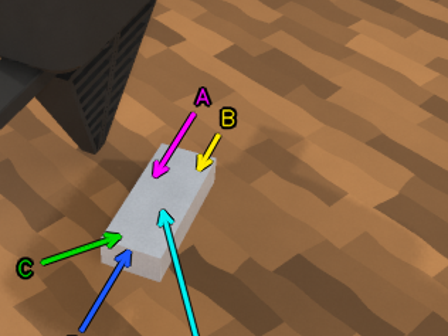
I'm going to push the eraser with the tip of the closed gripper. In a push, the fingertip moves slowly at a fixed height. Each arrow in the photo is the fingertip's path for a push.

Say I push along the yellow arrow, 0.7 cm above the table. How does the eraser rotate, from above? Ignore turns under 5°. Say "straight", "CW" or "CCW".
straight
